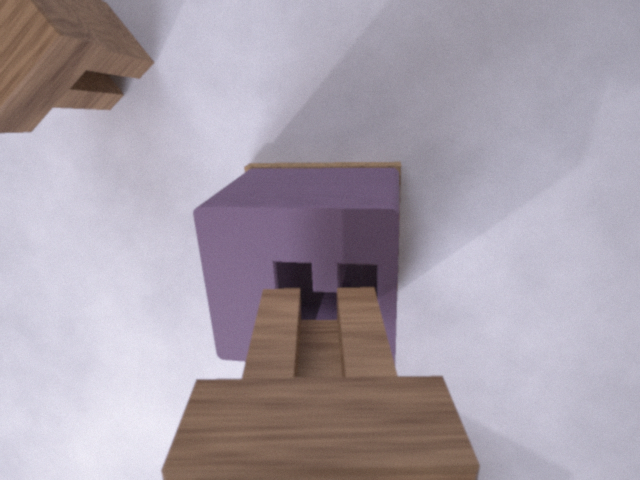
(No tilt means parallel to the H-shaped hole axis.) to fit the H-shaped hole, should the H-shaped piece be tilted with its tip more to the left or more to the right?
right

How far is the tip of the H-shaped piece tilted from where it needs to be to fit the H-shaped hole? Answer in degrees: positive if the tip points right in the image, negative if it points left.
-9.7°

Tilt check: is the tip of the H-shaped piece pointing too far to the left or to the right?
left

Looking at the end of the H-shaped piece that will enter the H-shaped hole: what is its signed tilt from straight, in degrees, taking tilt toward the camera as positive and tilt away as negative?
-3.4°

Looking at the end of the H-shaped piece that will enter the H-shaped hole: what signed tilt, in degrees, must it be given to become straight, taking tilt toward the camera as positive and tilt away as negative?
3.4°

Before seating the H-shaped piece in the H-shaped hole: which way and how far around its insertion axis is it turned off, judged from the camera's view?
clockwise 2.0°

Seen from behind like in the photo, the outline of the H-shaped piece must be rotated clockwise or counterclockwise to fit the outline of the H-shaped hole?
counterclockwise

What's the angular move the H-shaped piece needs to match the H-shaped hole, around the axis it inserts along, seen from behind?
2.0 degrees counterclockwise

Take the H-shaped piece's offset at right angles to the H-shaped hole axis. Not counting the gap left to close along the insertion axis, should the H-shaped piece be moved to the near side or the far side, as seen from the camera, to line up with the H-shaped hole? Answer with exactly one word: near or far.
far

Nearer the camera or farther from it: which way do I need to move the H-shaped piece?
Farther from it.

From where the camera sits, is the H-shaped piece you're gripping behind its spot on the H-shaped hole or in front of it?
In front
